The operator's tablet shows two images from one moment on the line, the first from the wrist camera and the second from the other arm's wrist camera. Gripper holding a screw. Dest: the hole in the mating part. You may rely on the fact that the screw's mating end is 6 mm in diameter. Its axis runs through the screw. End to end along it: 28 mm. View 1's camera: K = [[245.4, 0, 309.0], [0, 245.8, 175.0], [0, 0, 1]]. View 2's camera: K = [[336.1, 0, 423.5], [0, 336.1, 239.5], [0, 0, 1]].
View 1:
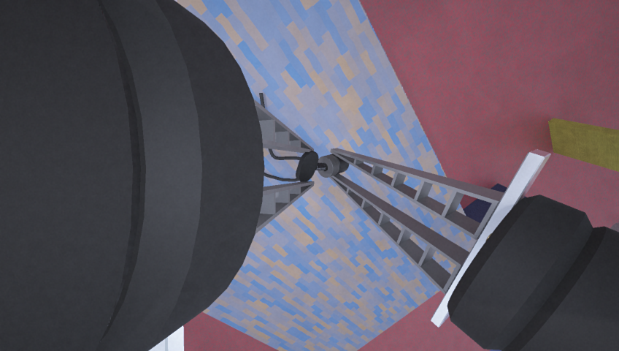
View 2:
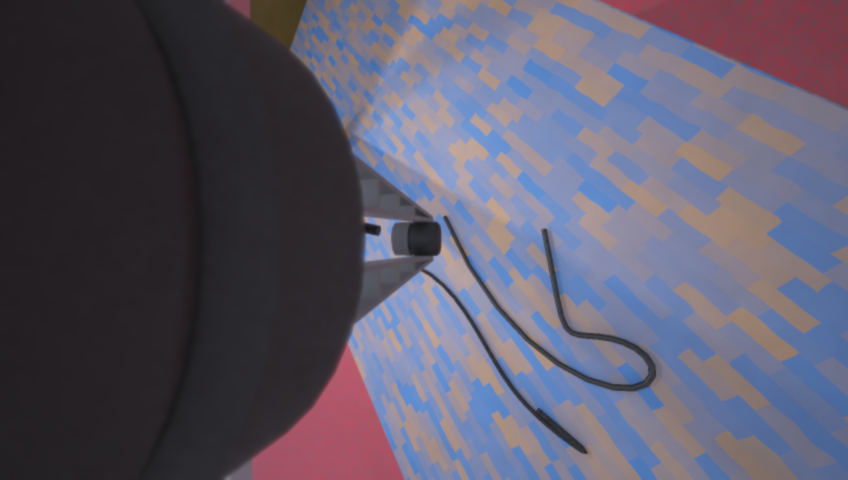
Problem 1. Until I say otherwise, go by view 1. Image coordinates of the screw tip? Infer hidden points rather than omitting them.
[323, 166]
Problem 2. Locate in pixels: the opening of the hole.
[324, 167]
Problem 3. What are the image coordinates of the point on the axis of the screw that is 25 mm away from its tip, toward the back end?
[302, 166]
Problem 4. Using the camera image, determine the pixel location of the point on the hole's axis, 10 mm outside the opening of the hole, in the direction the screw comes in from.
[316, 169]
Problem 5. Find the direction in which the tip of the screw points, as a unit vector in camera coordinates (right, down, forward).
[0.64, -0.03, 0.76]
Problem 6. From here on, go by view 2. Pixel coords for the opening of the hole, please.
[395, 238]
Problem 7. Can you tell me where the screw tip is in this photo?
[379, 230]
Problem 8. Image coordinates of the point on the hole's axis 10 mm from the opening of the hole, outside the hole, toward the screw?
[378, 239]
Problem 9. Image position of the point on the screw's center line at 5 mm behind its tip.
[370, 229]
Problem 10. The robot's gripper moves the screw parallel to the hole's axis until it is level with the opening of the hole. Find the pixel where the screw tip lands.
[393, 230]
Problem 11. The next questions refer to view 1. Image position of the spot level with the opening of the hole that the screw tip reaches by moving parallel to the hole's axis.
[329, 164]
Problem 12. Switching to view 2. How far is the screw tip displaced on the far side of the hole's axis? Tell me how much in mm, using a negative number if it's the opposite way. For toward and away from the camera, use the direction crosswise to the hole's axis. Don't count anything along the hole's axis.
-4.8
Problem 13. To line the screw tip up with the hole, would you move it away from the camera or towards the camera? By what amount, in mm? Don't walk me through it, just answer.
away, 4.8 mm
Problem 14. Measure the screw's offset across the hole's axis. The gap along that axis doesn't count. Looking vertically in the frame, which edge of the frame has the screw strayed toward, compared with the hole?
The top edge
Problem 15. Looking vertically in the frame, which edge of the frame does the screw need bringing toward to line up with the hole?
The bottom edge
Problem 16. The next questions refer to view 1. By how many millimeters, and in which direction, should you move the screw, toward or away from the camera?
6.5 mm away from the camera
